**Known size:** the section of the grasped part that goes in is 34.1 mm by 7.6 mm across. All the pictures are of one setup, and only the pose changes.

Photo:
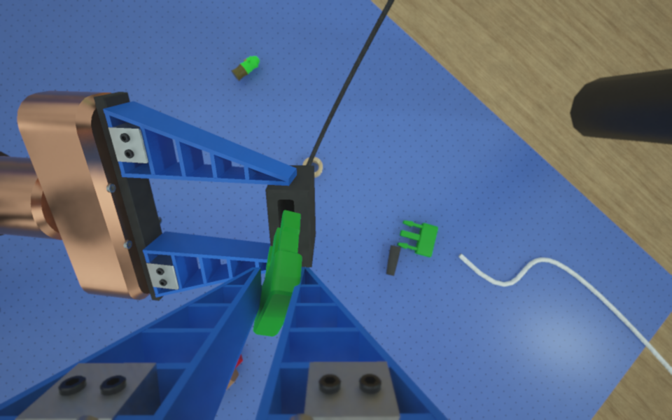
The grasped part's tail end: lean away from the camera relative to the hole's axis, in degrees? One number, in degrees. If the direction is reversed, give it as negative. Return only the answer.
20
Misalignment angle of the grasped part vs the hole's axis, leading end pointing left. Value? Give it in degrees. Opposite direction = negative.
7
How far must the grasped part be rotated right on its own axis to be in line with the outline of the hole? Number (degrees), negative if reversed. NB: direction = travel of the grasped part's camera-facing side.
-20
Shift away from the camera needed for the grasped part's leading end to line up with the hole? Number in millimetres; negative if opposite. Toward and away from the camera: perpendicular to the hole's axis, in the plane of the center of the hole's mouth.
5.5
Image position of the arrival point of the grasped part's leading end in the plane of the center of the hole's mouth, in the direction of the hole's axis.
(287, 220)

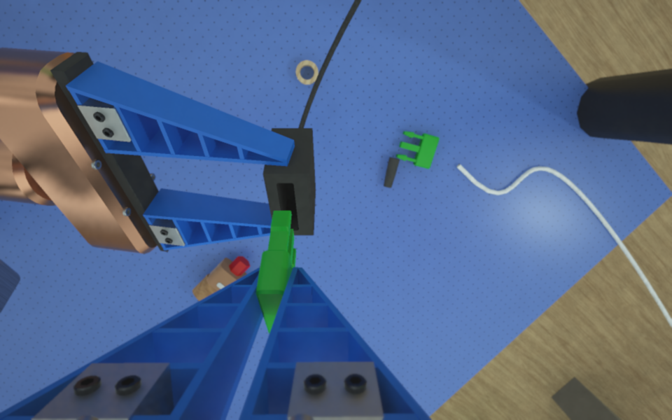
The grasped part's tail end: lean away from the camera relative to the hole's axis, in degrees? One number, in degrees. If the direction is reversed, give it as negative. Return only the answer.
0
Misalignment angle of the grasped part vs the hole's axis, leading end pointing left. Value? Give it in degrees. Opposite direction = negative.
0
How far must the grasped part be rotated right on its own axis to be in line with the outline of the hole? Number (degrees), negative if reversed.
0
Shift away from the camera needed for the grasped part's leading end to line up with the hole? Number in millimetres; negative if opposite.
0.0
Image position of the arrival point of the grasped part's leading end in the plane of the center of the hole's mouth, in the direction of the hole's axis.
(288, 208)

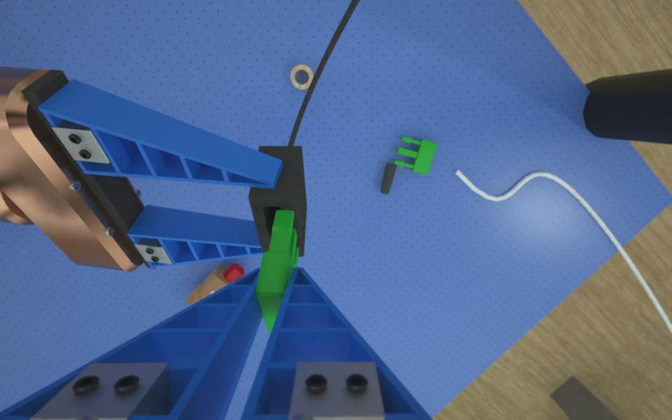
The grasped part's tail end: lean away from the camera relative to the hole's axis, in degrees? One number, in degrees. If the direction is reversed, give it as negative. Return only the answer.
1
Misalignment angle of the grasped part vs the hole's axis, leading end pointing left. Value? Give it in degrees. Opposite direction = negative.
-2
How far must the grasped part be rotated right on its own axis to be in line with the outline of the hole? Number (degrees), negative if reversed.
0
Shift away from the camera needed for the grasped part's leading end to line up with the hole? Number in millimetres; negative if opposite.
3.6
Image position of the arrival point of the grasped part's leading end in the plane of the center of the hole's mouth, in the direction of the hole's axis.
(288, 227)

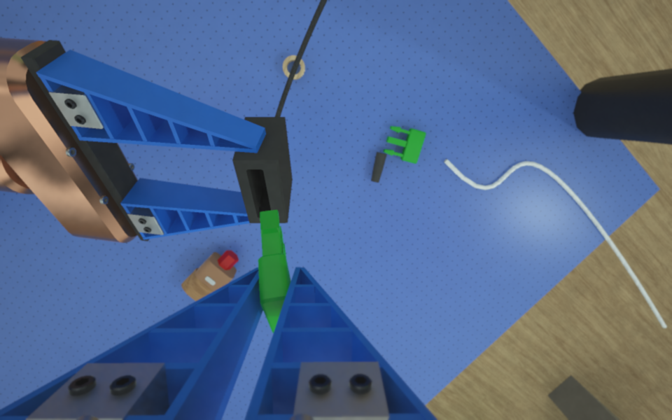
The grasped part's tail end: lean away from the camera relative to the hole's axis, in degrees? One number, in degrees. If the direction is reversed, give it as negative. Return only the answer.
4
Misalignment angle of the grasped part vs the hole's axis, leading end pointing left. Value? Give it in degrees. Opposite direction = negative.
11
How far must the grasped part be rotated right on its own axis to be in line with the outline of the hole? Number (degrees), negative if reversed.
0
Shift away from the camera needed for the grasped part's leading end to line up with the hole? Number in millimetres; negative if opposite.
2.8
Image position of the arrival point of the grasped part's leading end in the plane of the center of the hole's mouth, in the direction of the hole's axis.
(278, 194)

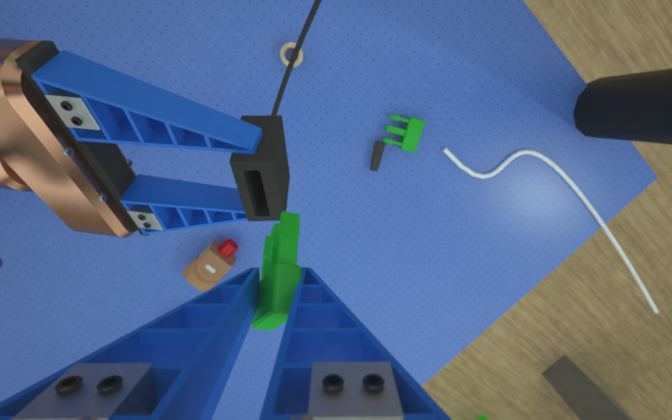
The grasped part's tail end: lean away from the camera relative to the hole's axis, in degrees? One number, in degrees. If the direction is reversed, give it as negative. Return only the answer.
12
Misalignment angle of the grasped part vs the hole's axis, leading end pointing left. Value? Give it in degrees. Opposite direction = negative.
2
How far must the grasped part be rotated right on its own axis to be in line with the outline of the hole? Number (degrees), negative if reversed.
-23
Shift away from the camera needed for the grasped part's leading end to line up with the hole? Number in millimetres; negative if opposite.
10.1
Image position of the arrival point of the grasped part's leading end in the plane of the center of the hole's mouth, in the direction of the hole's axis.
(286, 185)

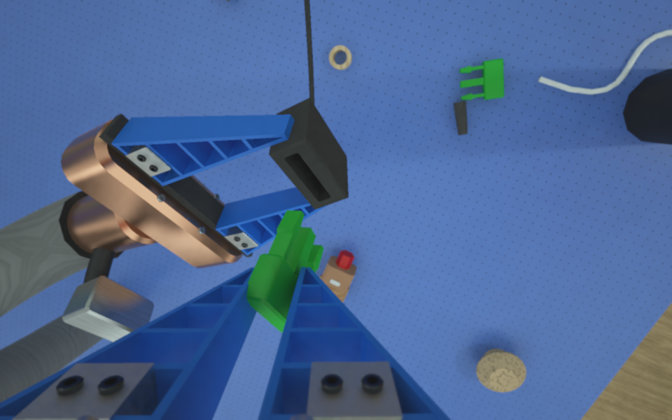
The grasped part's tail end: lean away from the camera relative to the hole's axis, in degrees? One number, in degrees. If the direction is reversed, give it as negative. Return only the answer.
10
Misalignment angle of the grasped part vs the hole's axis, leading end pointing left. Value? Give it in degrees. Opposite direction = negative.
-15
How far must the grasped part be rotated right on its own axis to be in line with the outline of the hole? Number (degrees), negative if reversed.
-12
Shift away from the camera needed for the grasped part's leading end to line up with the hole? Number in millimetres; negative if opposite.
-2.1
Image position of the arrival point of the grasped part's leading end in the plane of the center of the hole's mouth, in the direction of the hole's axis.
(309, 182)

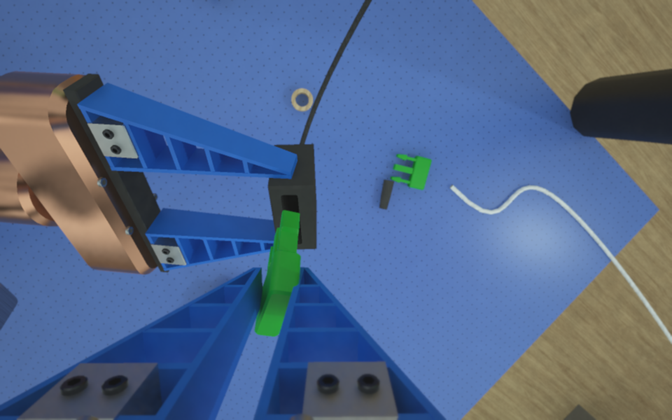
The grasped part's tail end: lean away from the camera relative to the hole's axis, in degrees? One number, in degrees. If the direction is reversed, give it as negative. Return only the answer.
5
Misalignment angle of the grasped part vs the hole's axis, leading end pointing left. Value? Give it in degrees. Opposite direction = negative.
-1
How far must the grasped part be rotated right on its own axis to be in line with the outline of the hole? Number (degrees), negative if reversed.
-18
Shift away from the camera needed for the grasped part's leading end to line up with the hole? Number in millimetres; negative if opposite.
4.8
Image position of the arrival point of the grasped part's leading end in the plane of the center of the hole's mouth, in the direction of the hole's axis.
(285, 213)

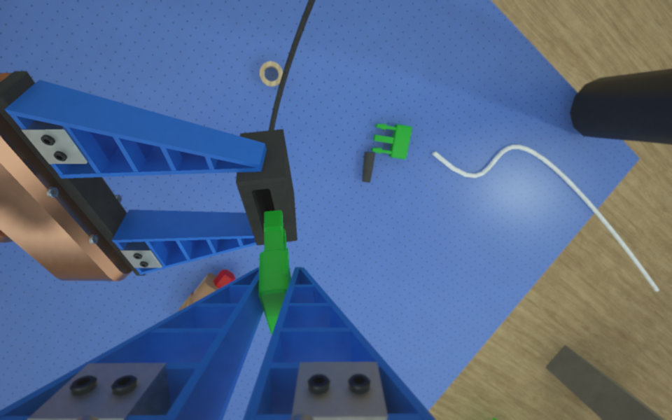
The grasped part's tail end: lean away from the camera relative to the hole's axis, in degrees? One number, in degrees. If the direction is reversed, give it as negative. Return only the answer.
0
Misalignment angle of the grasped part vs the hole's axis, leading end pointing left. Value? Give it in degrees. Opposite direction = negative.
0
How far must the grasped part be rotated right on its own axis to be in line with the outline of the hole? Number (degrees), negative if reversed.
-2
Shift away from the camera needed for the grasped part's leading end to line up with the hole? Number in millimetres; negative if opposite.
-3.9
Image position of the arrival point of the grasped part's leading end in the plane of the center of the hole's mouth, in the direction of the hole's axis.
(276, 221)
